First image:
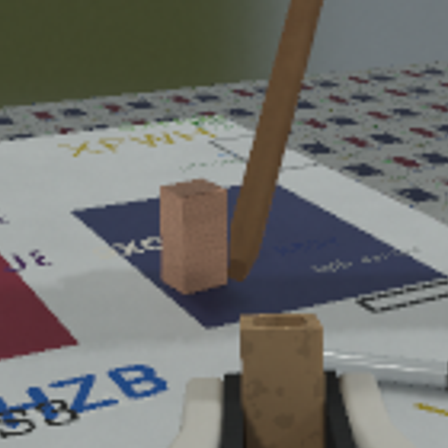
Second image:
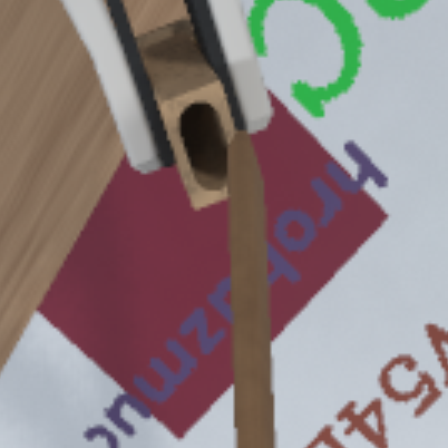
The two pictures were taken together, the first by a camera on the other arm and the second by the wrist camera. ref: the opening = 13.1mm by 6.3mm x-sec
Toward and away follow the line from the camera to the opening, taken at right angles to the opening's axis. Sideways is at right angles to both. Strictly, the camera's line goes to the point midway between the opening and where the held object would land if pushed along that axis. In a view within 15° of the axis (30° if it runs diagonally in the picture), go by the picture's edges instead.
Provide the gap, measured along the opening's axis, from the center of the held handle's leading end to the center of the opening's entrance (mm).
6
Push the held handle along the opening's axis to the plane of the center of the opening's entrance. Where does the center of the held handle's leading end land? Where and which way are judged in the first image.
(238, 322)
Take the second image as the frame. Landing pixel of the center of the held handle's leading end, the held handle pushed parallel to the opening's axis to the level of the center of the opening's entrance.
(237, 134)
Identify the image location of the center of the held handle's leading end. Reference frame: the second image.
(245, 146)
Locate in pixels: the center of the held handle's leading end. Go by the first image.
(236, 270)
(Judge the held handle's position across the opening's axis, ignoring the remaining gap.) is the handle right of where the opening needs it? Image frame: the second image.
yes
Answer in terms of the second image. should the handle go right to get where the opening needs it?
no
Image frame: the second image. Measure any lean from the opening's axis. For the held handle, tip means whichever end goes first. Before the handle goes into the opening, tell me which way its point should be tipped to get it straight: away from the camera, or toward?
Away
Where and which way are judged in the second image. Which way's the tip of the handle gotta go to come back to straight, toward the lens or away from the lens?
Away
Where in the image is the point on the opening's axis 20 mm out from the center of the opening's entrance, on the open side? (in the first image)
(275, 151)
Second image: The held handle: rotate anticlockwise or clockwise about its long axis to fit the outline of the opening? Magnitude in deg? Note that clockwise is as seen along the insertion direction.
0.5° anticlockwise
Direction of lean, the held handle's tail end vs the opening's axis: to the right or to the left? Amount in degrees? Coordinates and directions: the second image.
20.1° left
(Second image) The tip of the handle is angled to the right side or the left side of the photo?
It is angled to the right side.
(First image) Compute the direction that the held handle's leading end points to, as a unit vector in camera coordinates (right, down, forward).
[-0.24, 0.93, -0.28]
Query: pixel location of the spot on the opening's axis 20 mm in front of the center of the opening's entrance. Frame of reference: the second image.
(228, 190)
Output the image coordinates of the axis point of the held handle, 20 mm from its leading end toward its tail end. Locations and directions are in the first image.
(274, 127)
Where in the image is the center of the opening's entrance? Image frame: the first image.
(279, 320)
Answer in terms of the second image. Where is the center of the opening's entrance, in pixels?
(207, 147)
